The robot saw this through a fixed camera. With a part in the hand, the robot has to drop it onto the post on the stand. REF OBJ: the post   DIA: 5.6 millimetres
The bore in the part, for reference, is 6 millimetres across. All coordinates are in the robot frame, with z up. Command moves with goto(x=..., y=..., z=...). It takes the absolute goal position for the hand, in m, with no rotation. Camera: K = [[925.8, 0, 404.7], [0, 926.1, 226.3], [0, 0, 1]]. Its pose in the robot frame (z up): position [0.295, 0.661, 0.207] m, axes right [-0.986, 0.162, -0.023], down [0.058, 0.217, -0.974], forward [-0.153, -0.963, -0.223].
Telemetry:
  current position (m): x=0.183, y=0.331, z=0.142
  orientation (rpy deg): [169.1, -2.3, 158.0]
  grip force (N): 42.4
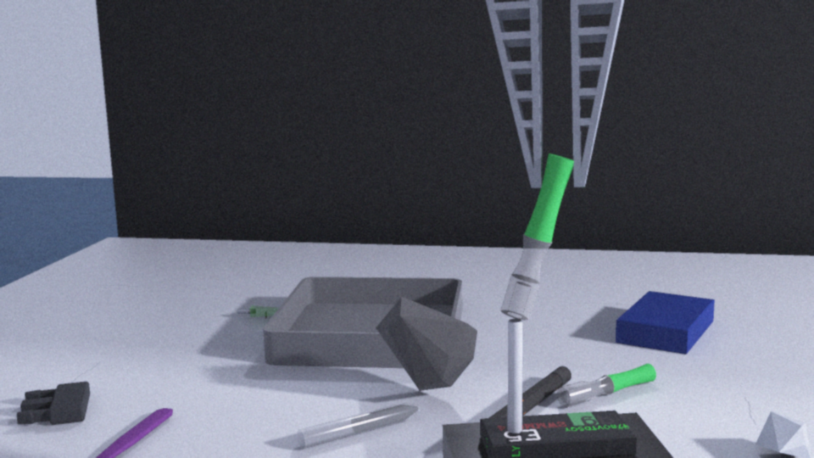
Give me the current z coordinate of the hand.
0.142 m
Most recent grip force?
42.4 N
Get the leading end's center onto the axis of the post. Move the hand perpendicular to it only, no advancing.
goto(x=0.183, y=0.333, z=0.142)
